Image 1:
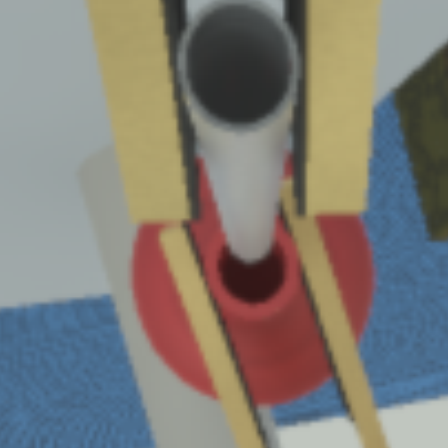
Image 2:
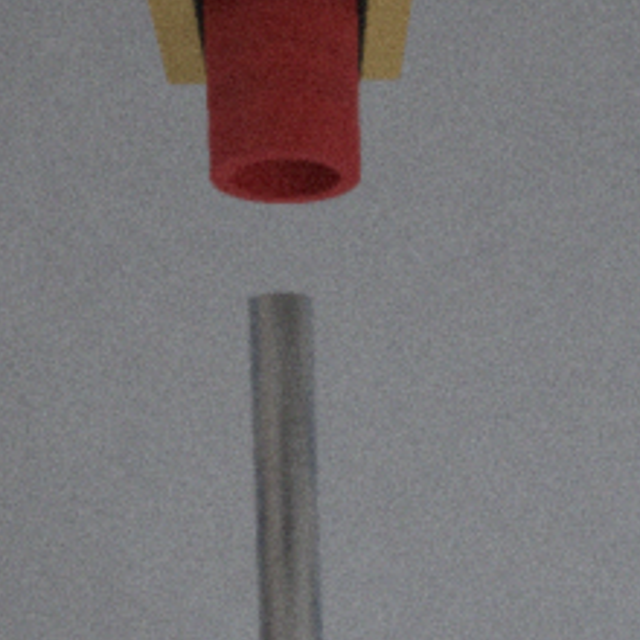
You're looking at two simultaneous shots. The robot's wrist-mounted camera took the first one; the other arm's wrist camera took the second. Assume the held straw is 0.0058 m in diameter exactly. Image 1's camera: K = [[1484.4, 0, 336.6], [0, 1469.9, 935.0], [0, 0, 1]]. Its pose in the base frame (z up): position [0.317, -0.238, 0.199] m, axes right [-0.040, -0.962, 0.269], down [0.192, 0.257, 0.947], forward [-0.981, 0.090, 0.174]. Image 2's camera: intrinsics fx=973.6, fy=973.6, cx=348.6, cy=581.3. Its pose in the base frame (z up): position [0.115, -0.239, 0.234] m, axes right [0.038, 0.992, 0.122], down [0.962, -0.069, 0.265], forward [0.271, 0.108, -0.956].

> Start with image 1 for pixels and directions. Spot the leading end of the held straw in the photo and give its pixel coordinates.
[249, 236]

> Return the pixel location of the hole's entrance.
[252, 267]

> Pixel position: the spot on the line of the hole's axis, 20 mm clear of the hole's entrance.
[252, 259]

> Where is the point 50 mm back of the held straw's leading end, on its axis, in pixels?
[247, 203]

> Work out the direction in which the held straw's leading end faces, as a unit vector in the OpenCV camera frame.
[-0.05, -0.38, 0.93]

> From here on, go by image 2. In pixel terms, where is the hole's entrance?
[285, 179]

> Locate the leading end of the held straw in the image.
[280, 300]

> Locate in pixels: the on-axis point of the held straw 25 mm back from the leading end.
[289, 581]

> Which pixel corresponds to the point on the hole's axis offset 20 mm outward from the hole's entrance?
[293, 416]

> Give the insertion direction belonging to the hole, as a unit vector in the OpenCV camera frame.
[-0.03, -1.00, -0.06]

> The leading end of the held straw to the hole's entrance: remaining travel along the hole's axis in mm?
9.4 mm

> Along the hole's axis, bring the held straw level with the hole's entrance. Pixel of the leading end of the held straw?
[277, 192]

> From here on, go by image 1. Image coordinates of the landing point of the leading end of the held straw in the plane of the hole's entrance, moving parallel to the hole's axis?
[250, 240]

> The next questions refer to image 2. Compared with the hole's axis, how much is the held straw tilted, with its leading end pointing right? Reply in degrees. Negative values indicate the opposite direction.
0

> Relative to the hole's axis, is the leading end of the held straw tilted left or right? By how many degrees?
0°

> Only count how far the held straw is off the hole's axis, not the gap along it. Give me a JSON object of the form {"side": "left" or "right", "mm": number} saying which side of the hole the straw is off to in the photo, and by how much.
{"side": "left", "mm": 0.8}

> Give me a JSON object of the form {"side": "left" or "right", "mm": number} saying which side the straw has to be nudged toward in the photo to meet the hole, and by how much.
{"side": "right", "mm": 0.8}

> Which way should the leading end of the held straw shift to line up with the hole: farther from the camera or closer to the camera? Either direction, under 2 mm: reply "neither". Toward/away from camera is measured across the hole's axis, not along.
Closer

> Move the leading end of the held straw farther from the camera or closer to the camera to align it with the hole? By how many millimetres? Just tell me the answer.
Closer, 3.2 mm

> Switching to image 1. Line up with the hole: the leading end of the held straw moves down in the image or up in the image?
Down

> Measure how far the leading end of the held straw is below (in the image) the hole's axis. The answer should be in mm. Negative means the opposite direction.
-3.2
